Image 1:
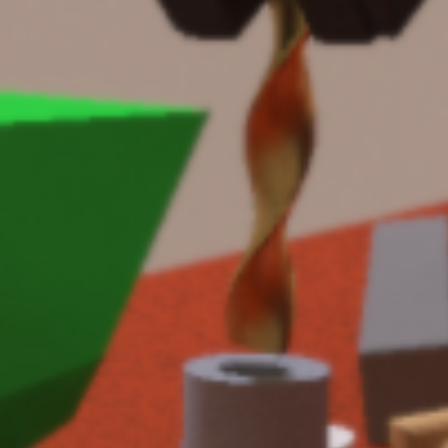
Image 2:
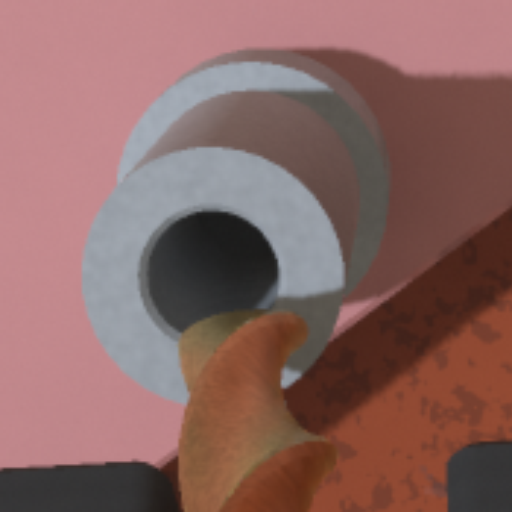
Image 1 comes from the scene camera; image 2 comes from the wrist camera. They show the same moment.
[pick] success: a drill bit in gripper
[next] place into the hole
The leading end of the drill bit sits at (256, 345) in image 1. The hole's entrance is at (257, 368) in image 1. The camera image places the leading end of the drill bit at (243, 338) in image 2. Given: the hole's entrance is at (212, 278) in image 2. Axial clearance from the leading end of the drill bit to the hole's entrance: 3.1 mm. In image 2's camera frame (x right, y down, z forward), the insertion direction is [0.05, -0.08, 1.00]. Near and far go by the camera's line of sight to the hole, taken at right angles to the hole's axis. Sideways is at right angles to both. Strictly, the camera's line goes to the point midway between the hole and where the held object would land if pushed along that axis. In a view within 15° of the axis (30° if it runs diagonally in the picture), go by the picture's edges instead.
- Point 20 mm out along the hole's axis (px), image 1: (261, 179)
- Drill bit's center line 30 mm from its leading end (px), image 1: (287, 65)
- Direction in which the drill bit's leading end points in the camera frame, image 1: [-0.11, 0.98, 0.14]
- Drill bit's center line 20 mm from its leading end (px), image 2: (259, 474)
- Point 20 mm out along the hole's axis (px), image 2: (161, 382)
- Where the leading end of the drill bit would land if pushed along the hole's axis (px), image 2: (248, 324)
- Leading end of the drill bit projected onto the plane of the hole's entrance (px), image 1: (255, 374)
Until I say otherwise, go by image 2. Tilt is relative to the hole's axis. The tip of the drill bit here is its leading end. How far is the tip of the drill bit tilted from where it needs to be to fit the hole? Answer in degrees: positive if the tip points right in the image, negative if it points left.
-8°
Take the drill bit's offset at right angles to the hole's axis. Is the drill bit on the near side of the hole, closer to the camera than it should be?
No
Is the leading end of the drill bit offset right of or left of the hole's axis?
Right
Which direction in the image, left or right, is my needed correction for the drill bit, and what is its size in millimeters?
Left, 3.0 mm
